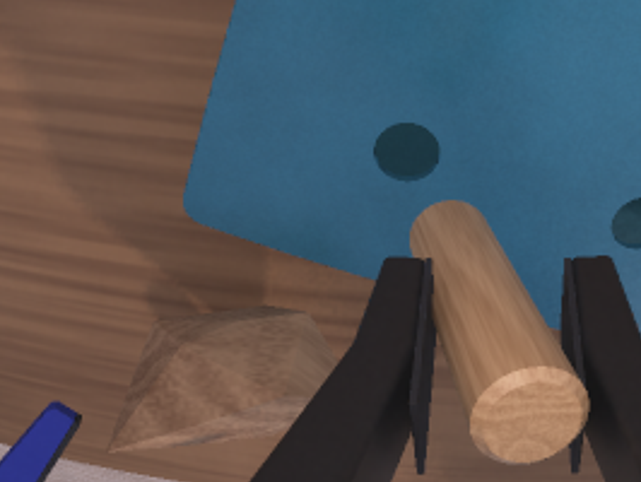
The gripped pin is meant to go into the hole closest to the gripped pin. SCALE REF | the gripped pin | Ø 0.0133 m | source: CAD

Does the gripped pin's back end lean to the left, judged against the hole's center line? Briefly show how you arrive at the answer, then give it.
Tip at (448, 235)
50 mm back along its center line: (525, 406)
If it were straight, that would be at (458, 467)
The difference has a component of 63.9 px to the right
At about 8.95 px/mm, that's 63.9 / 8.95 = 7.1 mm
Its back end leans asin(7.1 / 50) = 8° that way, so its tip points to the left
So: no

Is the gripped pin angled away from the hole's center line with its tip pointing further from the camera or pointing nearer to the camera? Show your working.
Tip at (448, 235)
50 mm back along its center line: (525, 406)
If it were straight, that would be at (458, 467)
The difference has a component of 51.5 px nearer to the camera
At about 5.79 px/mm, that's 51.5 / 5.79 = 8.9 mm
Its back end leans asin(8.9 / 50) = 10° that way, so its tip points further from the camera
So: further

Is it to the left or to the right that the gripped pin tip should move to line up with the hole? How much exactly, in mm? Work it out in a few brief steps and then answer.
Tip at (448, 235), hole at (407, 152)
Gap along the axis ≈ 33.9 mm
Pushed straight in, it lands at (444, 143)
Its miss has a component of 37.5 px to the right
Scale that way ≈ 4.93 px/mm
Offset = 37.5 / 4.93 = 7.6 mm
So: 7.6 mm left

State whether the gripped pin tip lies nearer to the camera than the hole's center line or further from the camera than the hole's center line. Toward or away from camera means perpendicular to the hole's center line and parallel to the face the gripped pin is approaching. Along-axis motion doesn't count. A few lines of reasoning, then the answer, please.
Tip at (448, 235), hole at (407, 152)
Gap along the axis ≈ 33.9 mm
Pushed straight in, it lands at (444, 143)
Its miss has a component of 10.0 px nearer to the camera
Scale that way ≈ 4.37 px/mm
Offset = 10.0 / 4.37 = 2.3 mm
So: nearer
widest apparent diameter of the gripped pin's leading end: 66 px
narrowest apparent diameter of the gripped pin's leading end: 59 px
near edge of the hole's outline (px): (406, 122)
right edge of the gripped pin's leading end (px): (480, 233)
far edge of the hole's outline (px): (407, 181)
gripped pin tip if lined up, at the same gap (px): (402, 246)
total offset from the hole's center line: 7.9 mm
